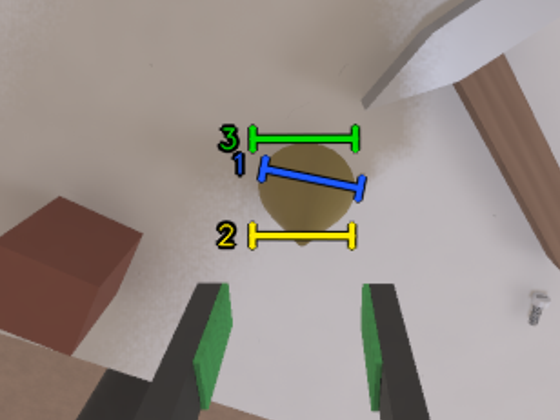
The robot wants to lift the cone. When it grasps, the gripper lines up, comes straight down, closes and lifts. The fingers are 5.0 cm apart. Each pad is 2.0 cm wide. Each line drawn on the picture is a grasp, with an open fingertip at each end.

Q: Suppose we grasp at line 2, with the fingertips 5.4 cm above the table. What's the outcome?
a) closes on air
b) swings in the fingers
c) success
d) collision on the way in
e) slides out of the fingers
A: c
